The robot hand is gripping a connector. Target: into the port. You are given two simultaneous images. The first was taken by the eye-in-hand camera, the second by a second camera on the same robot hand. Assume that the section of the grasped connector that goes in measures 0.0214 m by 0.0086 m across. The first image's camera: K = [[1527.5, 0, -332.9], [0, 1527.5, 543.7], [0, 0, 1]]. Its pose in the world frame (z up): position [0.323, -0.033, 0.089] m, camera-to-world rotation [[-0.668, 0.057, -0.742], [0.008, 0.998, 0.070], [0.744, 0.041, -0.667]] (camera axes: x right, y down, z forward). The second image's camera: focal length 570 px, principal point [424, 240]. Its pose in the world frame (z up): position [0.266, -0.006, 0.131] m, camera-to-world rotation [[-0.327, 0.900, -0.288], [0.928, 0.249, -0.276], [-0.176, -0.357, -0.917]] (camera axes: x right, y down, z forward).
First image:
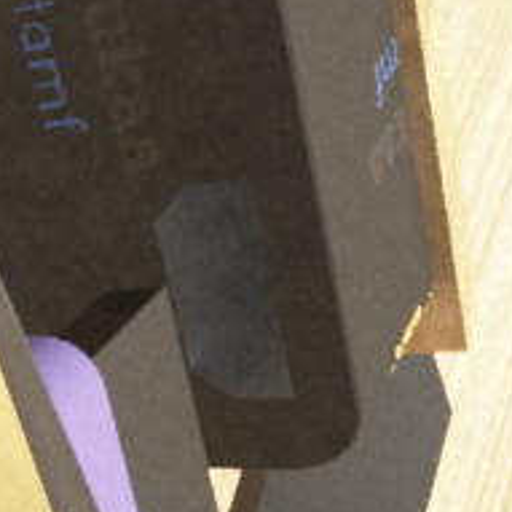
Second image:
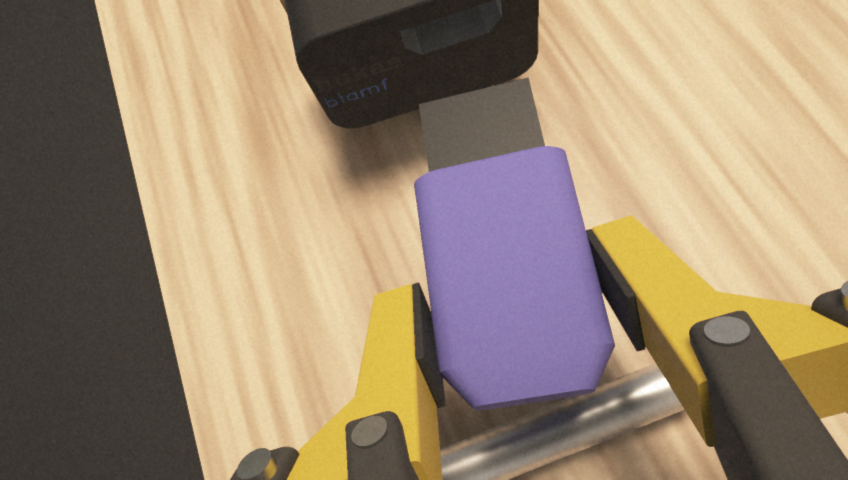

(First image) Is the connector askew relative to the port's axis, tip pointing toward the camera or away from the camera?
away

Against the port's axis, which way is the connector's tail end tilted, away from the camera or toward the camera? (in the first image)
toward

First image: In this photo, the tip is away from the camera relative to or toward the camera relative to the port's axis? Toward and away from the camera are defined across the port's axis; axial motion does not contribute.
toward

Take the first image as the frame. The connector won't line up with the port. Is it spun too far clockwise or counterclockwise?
It's spun 2.5° too far counterclockwise.

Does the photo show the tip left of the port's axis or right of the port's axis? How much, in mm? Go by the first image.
right, 0.3 mm
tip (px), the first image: [145, 413]
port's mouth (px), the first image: [221, 294]
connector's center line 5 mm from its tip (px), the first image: [119, 441]
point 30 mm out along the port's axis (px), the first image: [87, 490]
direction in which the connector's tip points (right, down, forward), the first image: [0.59, -0.50, 0.63]
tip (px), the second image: [475, 102]
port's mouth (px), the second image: [452, 29]
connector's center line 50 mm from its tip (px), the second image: [524, 353]
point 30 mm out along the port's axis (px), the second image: [492, 146]
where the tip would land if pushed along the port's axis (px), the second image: [449, 27]
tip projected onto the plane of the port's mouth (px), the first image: [229, 289]
